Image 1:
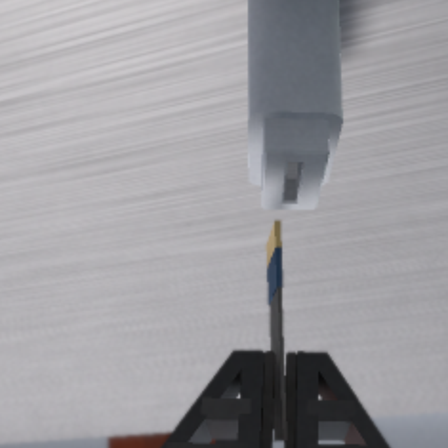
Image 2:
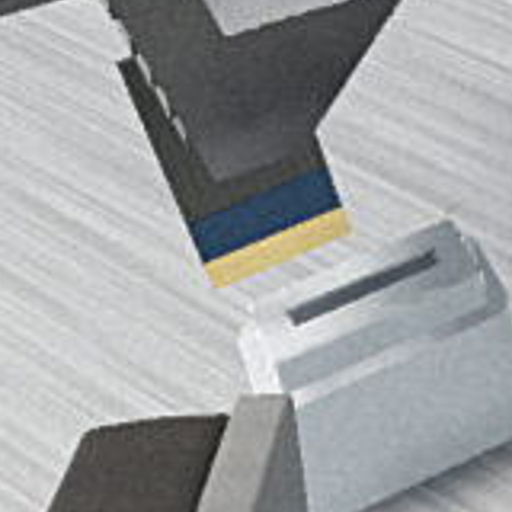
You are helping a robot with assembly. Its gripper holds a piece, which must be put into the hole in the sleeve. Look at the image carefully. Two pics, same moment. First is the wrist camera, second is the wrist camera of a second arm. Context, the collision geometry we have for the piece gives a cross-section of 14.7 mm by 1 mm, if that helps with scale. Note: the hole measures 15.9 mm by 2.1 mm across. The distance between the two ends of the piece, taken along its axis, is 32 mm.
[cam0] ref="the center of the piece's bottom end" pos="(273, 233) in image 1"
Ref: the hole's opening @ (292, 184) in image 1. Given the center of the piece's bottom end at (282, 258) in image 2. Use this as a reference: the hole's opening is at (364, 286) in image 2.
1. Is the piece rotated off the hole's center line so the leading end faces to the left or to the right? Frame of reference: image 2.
right
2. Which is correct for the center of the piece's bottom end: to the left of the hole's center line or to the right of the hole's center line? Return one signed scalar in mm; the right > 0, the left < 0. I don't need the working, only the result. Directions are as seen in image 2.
-7.1
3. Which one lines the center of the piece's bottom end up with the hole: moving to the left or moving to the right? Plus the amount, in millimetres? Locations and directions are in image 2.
right, 7.1 mm
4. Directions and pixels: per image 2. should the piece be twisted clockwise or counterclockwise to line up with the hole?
counterclockwise
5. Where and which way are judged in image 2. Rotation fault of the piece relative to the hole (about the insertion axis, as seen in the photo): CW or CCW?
CW
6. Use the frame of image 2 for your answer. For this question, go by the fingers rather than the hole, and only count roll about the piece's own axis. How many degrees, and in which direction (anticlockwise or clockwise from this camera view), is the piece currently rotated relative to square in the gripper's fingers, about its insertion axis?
6°, clockwise
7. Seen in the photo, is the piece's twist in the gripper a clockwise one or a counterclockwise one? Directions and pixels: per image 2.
It's a clockwise twist.
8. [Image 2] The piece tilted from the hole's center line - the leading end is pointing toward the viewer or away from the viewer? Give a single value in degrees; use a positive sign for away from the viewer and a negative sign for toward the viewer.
1
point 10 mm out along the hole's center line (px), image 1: (293, 248)
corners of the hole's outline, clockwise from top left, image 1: (288, 162), (303, 163), (296, 203), (283, 202)
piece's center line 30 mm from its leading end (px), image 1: (279, 427)
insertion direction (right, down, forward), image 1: [-0.04, -0.97, 0.22]
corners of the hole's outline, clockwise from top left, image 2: (288, 311), (432, 248), (439, 261), (294, 325)
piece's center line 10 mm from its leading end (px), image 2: (256, 192)
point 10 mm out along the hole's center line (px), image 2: (345, 218)
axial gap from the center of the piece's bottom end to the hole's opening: 5.5 mm
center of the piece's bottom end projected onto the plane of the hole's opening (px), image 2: (293, 295)
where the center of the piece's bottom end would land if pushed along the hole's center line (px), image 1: (272, 200)
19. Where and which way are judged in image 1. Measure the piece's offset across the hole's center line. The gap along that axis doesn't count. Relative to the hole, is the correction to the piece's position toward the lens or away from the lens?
Toward the lens
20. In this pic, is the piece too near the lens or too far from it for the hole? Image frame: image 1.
Too far
